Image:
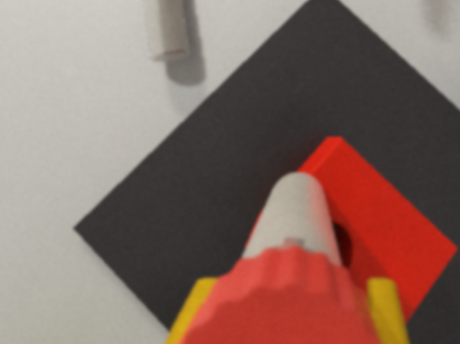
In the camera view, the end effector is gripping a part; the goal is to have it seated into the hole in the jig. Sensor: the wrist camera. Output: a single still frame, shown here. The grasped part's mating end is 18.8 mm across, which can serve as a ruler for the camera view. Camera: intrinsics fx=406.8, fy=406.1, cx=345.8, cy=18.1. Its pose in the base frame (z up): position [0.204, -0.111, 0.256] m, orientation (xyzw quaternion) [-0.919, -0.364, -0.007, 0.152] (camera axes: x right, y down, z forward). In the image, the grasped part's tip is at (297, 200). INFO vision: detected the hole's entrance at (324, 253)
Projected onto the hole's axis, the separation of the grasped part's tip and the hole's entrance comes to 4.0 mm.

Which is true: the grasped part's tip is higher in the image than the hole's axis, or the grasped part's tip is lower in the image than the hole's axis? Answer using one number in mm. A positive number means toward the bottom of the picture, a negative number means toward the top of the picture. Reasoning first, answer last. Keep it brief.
Tip at (297, 200), hole at (324, 253)
Gap along the axis ≈ 4.0 mm
Pushed straight in, it lands at (297, 198)
Its miss has a component of 55.0 px toward the top of the picture
Scale that way ≈ 3.12 px/mm
Offset = 55.0 / 3.12 = 17.6 mm
=> -17.6
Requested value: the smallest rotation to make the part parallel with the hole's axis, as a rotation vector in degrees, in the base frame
[-3, 0, 0]
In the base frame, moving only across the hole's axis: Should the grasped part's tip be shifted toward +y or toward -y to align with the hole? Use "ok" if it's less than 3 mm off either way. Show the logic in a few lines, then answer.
Move to the right ≈ 10.0 mm, along [0.74, 0.67, 0.00]
Move toward the bottom of the picture ≈ 17.6 mm, along [0.67, -0.74, 0.00]
y: 10.0 × 0.67 + 17.6 × -0.74 = -6.3 mm
=> -y
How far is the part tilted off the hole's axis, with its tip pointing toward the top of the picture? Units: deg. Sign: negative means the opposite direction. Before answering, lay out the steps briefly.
Tip at (297, 200)
50 mm back along its center line: (293, 243)
If it were straight, that would be at (299, 234)
The difference has a component of 9.5 px toward the bottom of the picture
At about 4.83 px/mm, that's 9.5 / 4.83 = 2.0 mm
Its back end leans asin(2.0 / 50) = 2° that way, so its tip points toward the top of the picture
=> 2
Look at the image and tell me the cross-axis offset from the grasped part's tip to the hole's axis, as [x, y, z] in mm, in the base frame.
[19.2, -6.3, 0.0]
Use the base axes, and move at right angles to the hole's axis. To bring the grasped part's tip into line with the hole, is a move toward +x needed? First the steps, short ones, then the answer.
Move to the right ≈ 10.0 mm, along [0.74, 0.67, 0.00]
Move toward the bottom of the picture ≈ 17.6 mm, along [0.67, -0.74, 0.00]
x: 10.0 × 0.74 + 17.6 × 0.67 = 19.2 mm
=> yes
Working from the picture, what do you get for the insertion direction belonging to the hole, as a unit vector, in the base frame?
[0.00, 0.00, -1.00]
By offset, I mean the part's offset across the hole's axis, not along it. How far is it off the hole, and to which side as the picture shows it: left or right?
10.0 mm to the left
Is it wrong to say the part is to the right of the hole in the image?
Yes
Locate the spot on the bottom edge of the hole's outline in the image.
(324, 286)
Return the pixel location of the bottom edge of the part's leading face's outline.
(296, 227)
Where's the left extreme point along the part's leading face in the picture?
(273, 201)
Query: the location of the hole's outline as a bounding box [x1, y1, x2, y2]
[295, 221, 353, 286]
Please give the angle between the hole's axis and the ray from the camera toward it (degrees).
15 degrees
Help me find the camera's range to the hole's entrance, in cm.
16.4 cm
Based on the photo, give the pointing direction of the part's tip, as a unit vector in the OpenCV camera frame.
[-0.10, 0.24, 0.97]
